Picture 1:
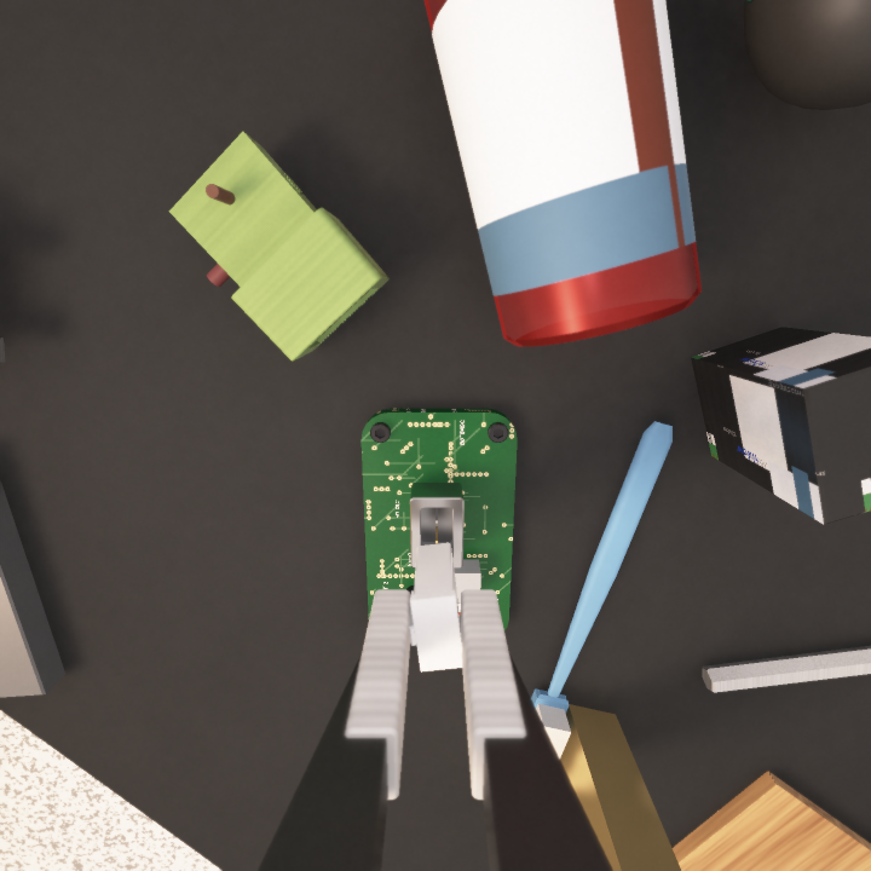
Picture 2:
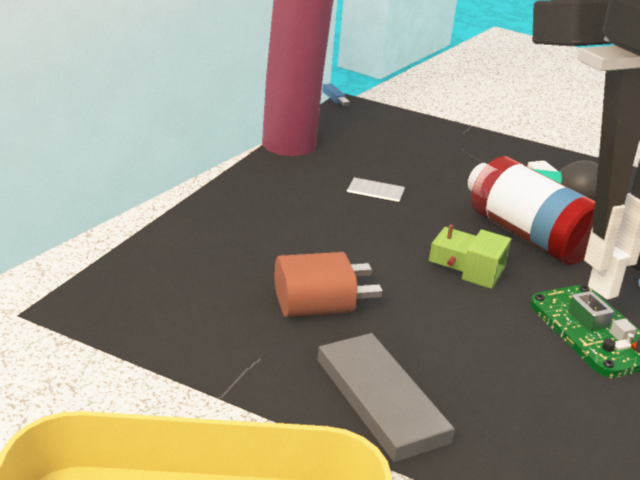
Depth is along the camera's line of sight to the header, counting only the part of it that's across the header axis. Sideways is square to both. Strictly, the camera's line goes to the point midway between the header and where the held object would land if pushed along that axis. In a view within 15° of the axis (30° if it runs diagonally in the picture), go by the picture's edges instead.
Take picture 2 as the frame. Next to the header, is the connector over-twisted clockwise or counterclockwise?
counterclockwise
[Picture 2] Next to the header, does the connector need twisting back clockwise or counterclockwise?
clockwise
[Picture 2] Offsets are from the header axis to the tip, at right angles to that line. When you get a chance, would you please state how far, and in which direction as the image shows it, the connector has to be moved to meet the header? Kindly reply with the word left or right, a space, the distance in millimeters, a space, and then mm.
left 3.4 mm
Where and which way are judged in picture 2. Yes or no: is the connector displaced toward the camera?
Yes
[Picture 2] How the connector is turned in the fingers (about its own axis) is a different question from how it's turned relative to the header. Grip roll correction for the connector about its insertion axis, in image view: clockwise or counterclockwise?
clockwise
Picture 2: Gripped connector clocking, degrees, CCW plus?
+7°
